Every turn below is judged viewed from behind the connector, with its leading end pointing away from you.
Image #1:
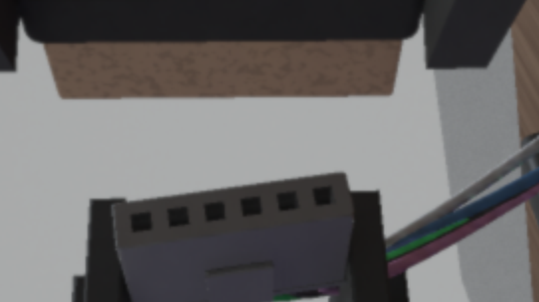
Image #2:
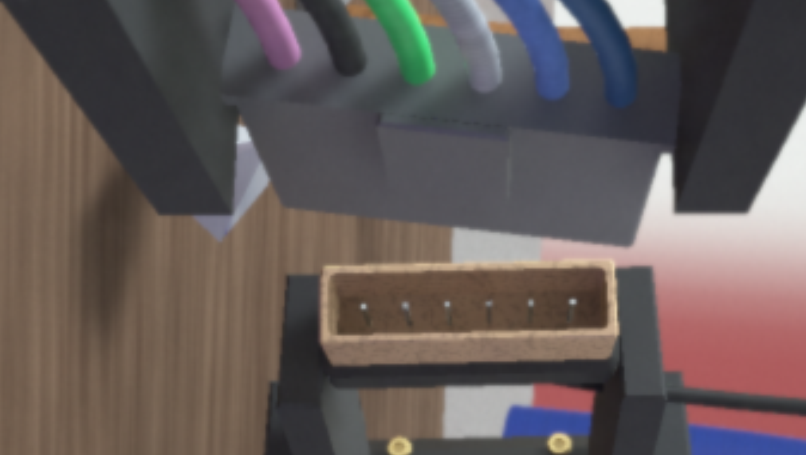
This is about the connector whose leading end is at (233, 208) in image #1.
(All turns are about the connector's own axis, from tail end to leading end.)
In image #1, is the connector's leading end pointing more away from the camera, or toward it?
toward
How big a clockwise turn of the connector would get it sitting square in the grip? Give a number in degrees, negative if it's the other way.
-7.2
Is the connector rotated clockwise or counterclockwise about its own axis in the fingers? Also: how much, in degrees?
clockwise, 7.2 deg
